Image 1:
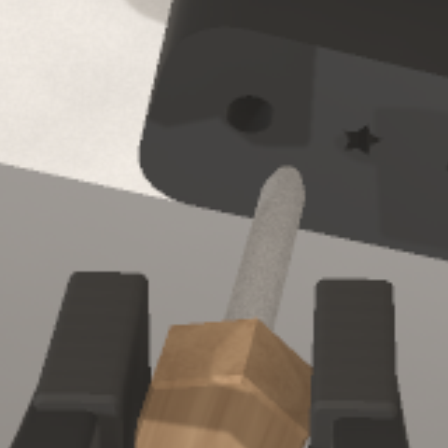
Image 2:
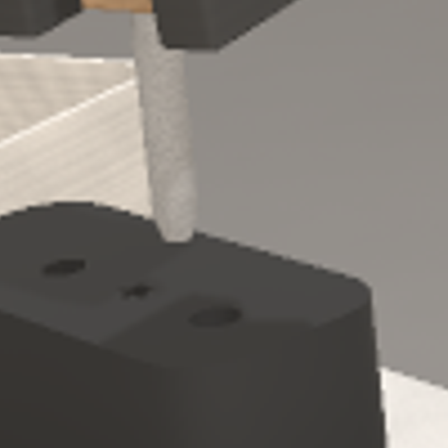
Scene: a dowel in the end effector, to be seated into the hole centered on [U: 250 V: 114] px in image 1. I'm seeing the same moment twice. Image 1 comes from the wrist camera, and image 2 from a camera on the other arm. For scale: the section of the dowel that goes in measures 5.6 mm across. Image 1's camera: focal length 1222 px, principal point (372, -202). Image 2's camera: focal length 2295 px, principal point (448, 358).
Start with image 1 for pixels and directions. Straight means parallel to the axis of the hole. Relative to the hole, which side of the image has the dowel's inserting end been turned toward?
Right

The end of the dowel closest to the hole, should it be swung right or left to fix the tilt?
It should be swung left.

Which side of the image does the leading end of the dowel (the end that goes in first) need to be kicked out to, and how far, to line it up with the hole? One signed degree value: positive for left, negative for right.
7°

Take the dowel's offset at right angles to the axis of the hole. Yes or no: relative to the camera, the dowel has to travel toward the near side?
Yes

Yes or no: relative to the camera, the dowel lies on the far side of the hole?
Yes

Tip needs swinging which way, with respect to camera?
Toward the camera.

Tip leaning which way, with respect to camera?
Away from the camera.

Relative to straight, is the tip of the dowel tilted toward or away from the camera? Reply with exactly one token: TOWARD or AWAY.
AWAY

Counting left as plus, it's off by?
-5.8 mm

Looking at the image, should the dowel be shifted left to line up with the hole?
Yes

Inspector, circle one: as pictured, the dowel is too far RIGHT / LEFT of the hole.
Right
